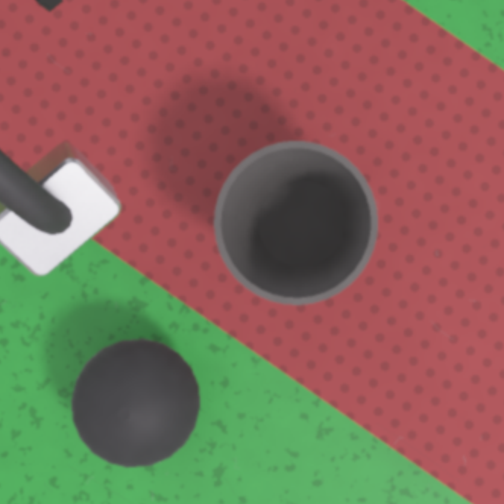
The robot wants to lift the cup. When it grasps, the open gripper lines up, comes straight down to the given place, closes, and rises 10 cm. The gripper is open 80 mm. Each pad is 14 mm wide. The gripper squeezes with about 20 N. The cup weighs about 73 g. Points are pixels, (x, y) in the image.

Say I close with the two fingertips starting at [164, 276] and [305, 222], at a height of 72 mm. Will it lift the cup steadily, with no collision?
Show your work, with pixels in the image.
Way in: clear.
The fingers overlap it by 21 mm from their tips.
Width at the pads: 6 mm
Once gripped, the pads press on it about 15° from head-on.
Weight: about 73 g
Center of mass: [299, 223], 39 mm horizontally from the middle of where it's gripped
The pads can hold that.
Answer: Yes
